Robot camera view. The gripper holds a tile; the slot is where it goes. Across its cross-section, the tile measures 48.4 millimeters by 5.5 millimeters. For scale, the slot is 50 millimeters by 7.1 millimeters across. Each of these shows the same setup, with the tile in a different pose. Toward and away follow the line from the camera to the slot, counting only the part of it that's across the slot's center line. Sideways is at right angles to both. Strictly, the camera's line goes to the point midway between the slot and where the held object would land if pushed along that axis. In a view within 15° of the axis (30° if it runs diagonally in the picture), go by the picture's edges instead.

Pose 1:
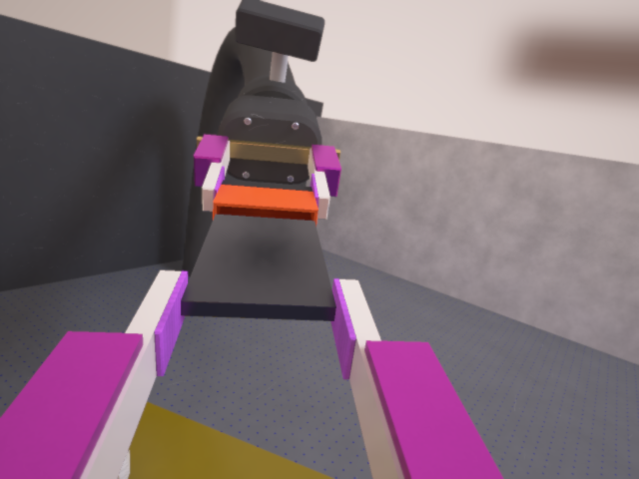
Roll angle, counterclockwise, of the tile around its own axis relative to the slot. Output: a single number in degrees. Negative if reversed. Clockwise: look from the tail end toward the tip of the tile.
0
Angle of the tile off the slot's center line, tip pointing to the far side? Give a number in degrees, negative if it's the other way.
0
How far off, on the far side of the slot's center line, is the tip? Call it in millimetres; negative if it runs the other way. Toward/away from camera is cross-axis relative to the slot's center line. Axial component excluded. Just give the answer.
0
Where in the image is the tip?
[265, 222]
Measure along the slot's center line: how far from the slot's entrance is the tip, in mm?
10 mm

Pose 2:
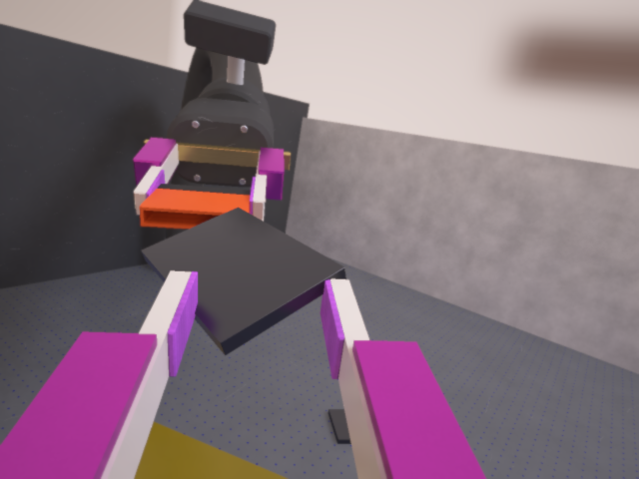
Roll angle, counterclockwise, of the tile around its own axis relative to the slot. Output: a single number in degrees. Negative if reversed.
18
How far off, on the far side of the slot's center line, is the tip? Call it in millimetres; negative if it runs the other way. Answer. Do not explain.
-4
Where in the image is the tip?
[194, 232]
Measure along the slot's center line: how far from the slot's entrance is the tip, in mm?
23 mm
